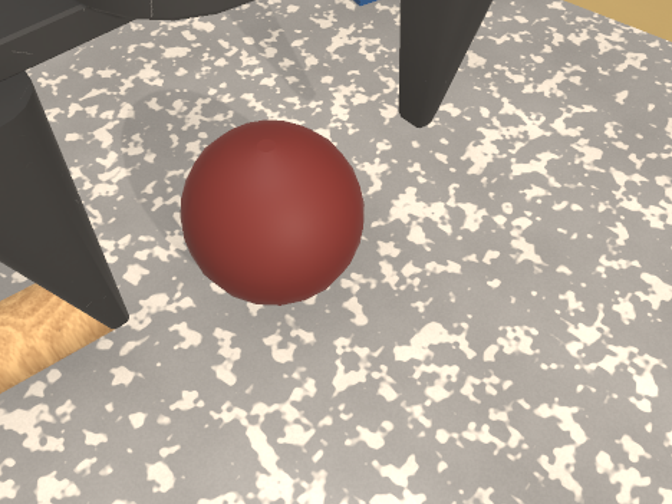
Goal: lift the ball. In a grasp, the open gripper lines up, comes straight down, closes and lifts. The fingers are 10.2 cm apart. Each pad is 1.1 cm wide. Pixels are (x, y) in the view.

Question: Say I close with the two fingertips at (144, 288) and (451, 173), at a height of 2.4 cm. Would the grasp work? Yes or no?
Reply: Yes
